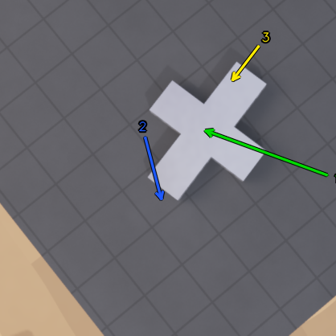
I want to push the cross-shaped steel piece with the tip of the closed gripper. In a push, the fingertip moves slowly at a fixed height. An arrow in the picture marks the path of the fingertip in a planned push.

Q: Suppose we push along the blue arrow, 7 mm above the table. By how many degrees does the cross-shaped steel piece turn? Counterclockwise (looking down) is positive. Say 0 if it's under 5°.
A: 17
